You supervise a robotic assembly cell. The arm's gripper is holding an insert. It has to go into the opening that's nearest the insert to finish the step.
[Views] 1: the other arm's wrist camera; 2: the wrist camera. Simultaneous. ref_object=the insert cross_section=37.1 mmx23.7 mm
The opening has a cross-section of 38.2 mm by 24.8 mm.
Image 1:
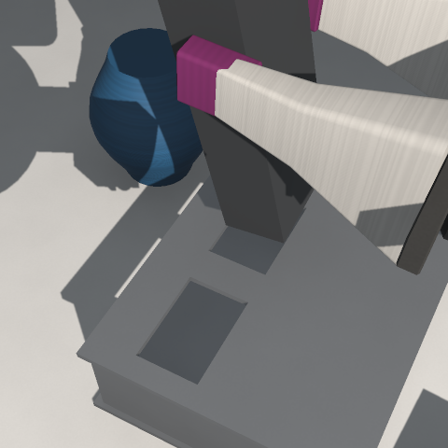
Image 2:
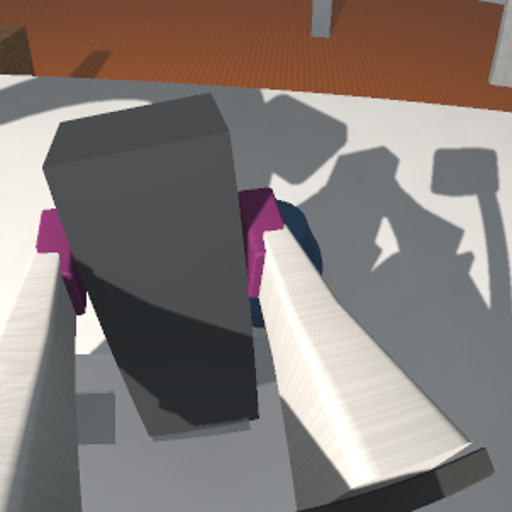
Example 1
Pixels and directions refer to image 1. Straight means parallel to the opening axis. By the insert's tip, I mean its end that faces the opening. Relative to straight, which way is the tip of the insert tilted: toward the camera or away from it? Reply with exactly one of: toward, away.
away

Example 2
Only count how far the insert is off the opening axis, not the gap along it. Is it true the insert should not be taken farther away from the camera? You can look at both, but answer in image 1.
No

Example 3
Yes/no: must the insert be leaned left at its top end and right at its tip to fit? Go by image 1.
no

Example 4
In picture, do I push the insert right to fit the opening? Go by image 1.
No

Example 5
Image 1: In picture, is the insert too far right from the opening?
Yes
